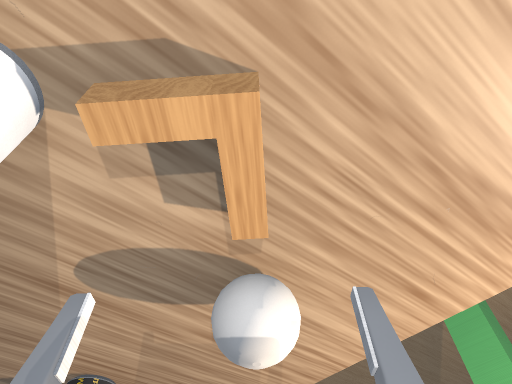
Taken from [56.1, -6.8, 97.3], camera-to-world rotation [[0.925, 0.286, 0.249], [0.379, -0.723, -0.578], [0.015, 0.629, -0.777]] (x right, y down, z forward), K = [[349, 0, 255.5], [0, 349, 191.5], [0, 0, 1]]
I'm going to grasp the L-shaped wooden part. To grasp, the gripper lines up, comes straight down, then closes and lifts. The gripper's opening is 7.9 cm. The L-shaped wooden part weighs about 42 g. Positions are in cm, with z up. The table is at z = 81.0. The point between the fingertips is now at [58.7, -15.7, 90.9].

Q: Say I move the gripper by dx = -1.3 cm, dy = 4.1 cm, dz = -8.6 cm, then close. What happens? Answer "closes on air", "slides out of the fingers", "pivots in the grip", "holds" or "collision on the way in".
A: closes on air

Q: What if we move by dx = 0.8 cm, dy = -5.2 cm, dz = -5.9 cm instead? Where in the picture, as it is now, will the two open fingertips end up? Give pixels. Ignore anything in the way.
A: [137, 257] and [286, 254]

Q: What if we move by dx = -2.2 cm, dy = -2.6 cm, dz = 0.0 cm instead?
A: [15, 325] and [252, 320]

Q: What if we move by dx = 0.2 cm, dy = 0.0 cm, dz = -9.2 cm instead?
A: [158, 143] and [312, 139]

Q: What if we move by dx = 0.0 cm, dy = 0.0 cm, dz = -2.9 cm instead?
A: [120, 230] and [333, 225]
